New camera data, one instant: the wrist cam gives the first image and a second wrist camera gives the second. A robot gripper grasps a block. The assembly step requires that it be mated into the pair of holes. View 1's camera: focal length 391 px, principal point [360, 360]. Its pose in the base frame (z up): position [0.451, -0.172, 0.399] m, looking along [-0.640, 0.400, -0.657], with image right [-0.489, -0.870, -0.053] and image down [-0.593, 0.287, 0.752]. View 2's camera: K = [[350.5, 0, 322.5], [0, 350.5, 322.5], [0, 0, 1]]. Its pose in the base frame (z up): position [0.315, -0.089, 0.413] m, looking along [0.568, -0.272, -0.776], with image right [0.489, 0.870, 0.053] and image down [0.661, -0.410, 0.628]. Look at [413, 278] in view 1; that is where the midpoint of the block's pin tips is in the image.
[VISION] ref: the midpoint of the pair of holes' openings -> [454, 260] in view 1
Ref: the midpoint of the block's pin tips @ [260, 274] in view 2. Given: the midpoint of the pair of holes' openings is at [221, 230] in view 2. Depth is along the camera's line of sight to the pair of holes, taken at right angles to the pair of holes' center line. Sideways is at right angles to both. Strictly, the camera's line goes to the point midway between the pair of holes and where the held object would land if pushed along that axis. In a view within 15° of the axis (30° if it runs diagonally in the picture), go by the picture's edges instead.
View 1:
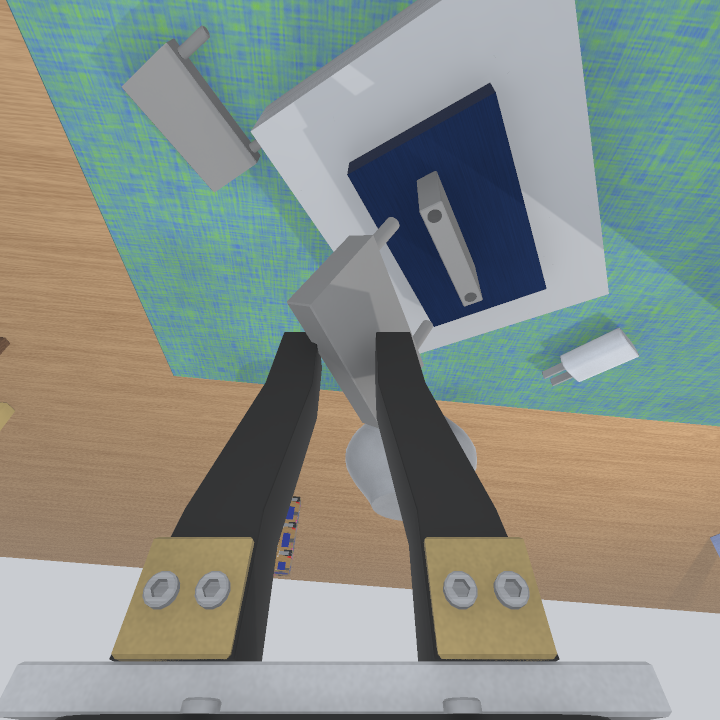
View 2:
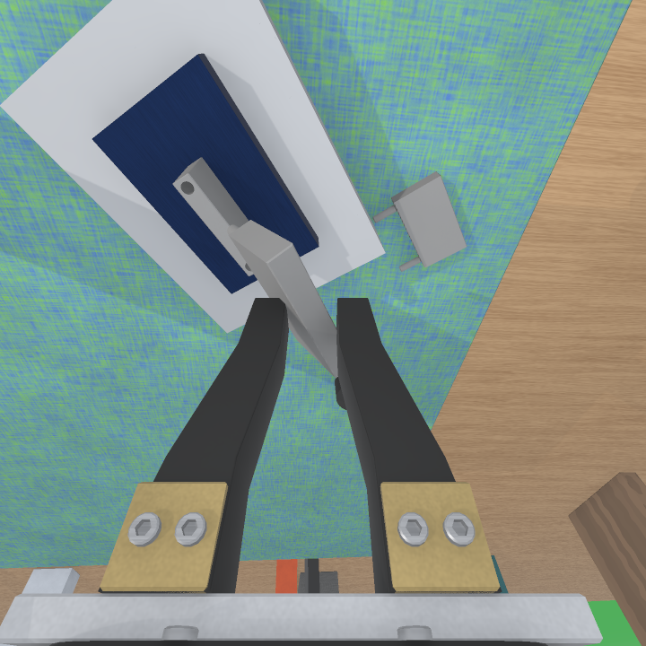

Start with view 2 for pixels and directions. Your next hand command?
Swing the block's back end 24 degrees to the left and 19 degrees further from the camera, pivoting on its leading end. Turn it 7 degrees anticlockwise, as seen from its back end. Shift the block 20.3 mm to the left and 1.3 mm nearer to the camera. Then push it straight in.
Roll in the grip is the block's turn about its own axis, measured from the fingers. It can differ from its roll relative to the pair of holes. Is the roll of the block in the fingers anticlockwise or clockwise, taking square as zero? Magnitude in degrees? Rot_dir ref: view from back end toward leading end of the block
Anticlockwise, 25 degrees
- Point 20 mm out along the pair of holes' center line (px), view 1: [459, 291]
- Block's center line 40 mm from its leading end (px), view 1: [351, 360]
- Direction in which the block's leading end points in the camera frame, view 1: [0.53, -0.72, 0.46]
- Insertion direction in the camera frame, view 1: [0.05, -0.75, 0.66]
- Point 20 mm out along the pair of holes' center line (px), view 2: [213, 251]
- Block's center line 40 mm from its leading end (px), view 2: [308, 313]
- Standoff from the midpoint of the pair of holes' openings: 24.2 mm
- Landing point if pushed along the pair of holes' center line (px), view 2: [264, 247]
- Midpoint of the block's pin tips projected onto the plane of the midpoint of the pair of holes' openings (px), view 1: [410, 239]
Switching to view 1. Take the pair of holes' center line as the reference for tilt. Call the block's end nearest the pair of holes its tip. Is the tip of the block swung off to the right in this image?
Yes.
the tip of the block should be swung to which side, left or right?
left
